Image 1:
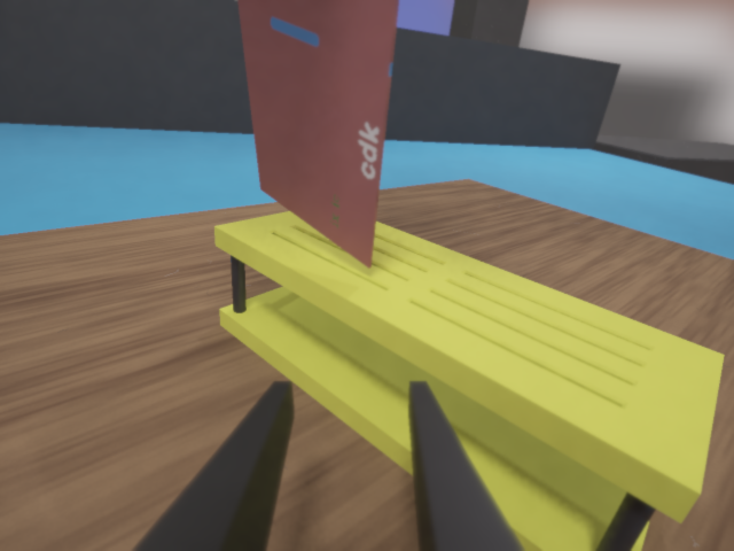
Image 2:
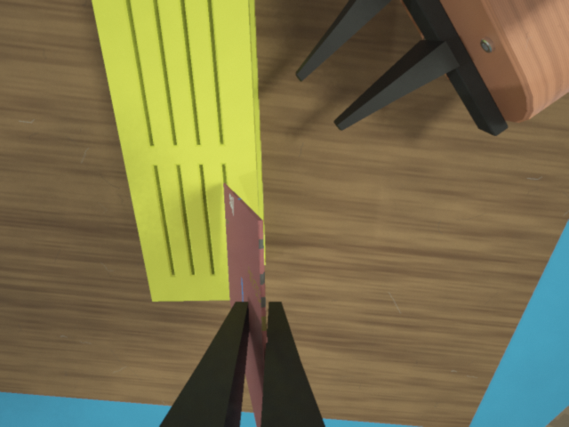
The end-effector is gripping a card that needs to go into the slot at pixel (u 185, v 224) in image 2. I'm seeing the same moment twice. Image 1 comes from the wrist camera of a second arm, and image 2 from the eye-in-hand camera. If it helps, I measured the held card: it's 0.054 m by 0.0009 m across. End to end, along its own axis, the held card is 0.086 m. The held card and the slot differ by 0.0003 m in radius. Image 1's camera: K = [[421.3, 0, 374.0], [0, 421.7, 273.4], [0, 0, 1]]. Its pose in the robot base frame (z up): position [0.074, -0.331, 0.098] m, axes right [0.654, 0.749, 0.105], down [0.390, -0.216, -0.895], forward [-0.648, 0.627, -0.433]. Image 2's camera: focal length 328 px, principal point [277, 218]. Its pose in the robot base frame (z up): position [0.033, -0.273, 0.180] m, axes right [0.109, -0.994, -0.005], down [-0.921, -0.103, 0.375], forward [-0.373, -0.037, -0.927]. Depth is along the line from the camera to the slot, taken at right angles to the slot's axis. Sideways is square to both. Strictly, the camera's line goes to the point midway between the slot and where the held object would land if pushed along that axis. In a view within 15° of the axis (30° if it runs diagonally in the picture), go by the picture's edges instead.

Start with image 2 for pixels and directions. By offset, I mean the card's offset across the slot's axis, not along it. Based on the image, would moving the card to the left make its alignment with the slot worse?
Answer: No

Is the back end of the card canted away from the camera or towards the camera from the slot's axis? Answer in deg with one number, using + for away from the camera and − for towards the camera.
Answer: -16

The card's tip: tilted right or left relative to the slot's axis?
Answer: Left

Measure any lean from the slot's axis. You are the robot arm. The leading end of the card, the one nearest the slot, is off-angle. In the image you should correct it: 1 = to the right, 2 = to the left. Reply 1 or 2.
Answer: 1

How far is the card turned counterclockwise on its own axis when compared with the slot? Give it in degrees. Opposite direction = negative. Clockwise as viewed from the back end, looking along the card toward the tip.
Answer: -1

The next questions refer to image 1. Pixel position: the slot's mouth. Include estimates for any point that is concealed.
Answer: [364, 243]

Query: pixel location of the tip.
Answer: [310, 225]

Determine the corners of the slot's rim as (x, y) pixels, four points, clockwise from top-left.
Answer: [313, 222], [316, 221], [426, 269], [423, 270]

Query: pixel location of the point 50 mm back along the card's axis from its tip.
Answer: [306, 59]

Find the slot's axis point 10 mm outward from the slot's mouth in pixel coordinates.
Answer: [366, 216]

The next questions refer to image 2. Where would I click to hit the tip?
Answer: [227, 244]

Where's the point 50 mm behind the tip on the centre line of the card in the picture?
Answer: [241, 287]

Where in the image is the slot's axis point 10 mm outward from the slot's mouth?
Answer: [179, 233]

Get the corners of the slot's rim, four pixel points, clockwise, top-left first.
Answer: [175, 167], [179, 167], [194, 274], [191, 274]

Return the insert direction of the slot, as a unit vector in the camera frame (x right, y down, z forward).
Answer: [0.00, -0.38, 0.93]

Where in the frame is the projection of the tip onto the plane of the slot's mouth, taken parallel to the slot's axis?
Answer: [230, 235]

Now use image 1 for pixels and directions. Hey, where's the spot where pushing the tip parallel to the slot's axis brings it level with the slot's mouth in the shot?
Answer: [309, 250]
